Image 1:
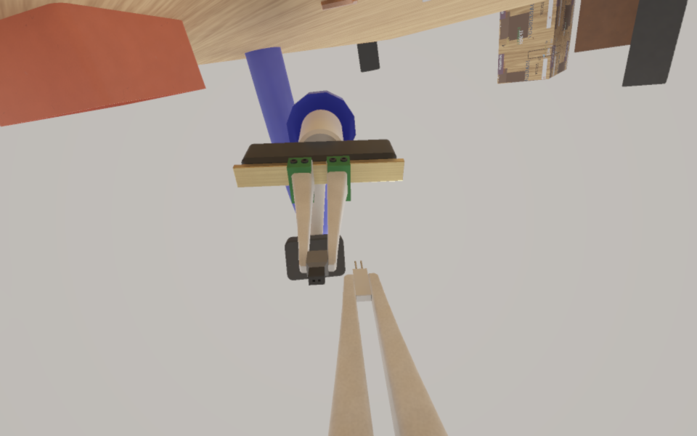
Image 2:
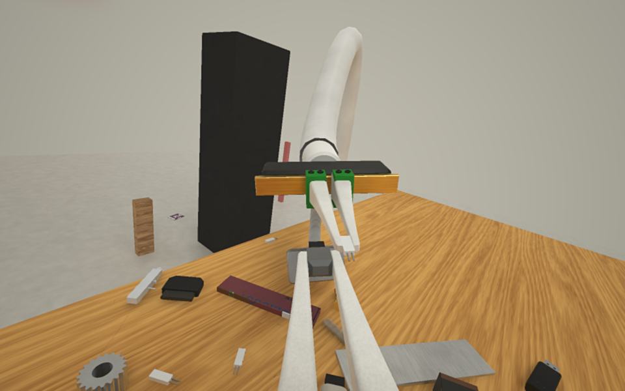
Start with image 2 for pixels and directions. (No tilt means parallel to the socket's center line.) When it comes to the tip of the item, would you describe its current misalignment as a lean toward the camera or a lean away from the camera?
Away

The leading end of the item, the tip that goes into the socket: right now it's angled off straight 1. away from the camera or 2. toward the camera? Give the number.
1

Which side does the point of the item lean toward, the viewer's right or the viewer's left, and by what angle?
The viewer's left, 2.3°

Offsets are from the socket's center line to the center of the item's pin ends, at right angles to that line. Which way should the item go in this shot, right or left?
It should go left.

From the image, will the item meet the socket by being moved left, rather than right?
Yes

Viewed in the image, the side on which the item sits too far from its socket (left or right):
Right

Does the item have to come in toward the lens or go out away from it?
in

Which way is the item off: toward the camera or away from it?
Away from the camera, 16.1 mm.
